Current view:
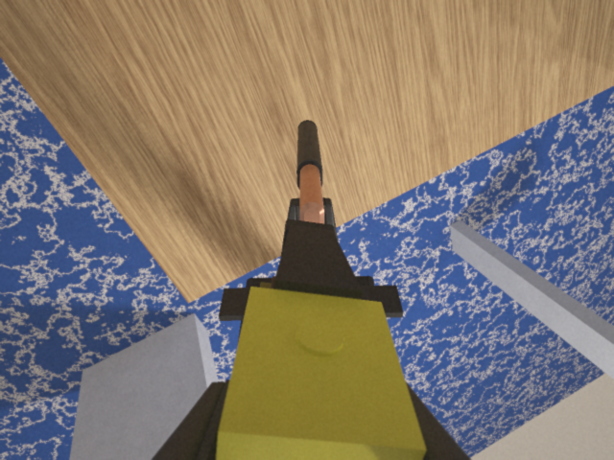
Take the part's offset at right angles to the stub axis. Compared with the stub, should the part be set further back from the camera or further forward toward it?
Further back
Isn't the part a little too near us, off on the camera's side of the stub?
Yes
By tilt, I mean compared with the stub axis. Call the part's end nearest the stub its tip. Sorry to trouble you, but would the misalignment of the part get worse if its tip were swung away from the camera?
Yes
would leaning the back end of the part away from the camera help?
yes
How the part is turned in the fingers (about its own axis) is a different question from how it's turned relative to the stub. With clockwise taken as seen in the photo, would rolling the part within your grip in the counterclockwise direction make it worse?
No
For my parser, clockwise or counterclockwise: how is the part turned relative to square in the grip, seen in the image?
clockwise
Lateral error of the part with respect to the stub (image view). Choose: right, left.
Left
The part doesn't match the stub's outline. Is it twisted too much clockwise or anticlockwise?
clockwise
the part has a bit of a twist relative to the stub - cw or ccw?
cw
